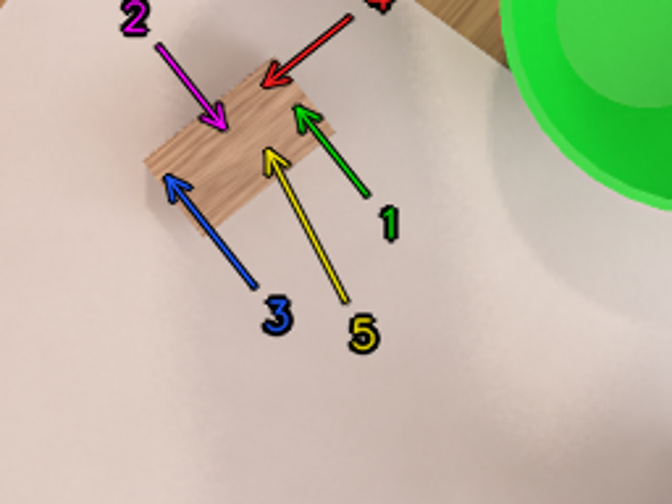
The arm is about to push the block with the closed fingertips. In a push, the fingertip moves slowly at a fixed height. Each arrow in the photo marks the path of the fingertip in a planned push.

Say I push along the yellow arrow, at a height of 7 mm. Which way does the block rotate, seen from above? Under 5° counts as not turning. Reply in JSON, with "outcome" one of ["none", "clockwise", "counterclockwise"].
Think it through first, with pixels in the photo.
The push goes from (345, 301) to (268, 150).
In the photo, it goes mostly up.
The center of mass is at (237, 145).
The push's line passes right of the center of mass.
Pushing up, right of the center of mass, turns it counterclockwise.
Answer: {"outcome": "counterclockwise"}
